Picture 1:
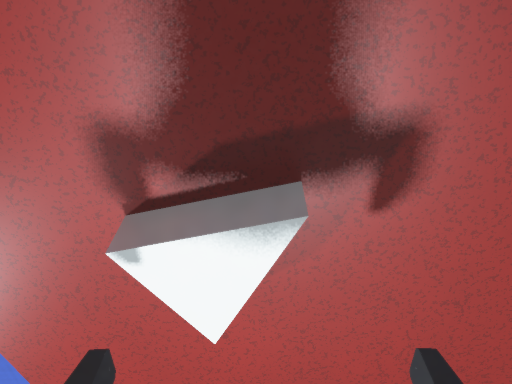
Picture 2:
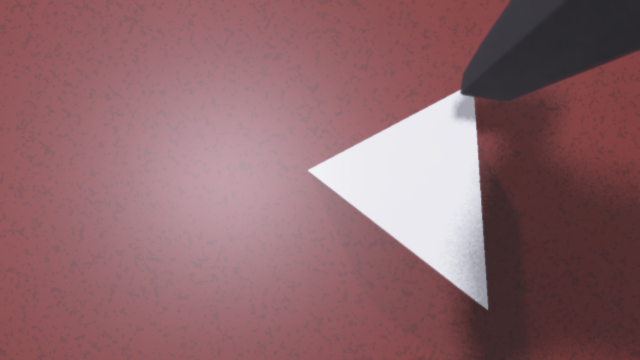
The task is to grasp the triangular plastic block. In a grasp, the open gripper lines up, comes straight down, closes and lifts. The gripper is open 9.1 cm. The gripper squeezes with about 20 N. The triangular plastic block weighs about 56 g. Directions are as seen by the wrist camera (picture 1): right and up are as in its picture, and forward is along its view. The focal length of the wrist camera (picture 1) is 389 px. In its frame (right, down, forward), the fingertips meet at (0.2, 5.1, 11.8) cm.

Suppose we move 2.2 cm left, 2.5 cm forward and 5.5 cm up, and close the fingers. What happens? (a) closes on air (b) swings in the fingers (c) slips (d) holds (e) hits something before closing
a

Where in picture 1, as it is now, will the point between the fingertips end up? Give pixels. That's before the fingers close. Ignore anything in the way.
(200, 181)

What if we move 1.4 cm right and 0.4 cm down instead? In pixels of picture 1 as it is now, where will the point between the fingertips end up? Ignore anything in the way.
(309, 372)

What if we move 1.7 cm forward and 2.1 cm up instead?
(261, 276)
